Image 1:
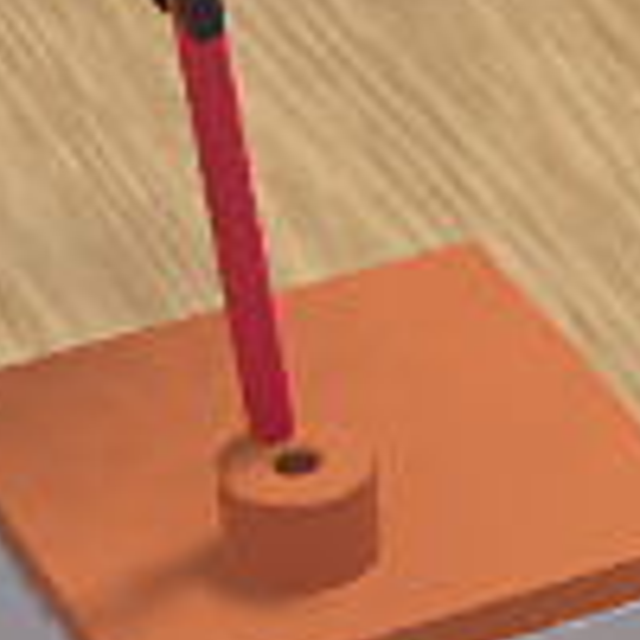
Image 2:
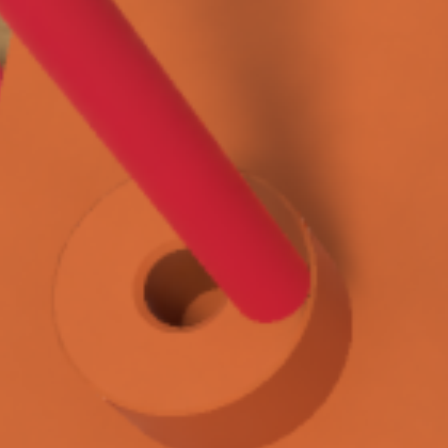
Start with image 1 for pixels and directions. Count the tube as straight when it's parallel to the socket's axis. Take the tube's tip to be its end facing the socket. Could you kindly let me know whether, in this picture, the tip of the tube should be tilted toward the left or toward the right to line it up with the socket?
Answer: The tip should be tilted toward the left.
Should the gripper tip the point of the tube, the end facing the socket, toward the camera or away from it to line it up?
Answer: Toward the camera
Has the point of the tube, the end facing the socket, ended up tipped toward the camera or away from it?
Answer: Away from it
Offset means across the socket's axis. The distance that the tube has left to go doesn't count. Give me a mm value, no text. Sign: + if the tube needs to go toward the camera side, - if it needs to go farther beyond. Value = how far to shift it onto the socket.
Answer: 6.5
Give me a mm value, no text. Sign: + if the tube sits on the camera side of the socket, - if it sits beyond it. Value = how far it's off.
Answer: -6.5
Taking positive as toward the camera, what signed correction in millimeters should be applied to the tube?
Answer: +6.5 mm
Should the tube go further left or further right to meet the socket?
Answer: right
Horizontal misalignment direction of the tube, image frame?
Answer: left
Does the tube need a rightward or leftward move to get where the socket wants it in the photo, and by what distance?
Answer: Rightward, 2.7 mm
